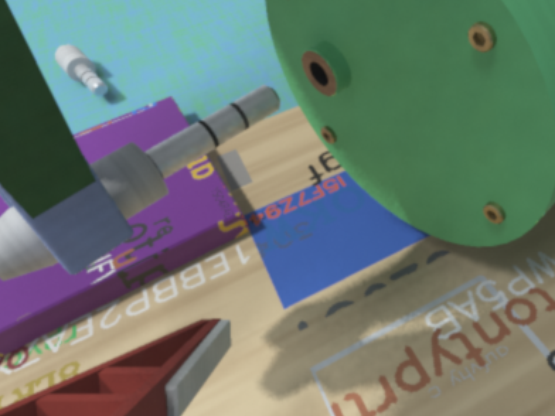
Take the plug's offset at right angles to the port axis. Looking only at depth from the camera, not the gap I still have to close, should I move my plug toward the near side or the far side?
Toward the far side.
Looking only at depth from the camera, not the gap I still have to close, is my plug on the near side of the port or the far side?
It's on the near side.
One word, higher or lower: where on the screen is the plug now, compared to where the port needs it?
higher
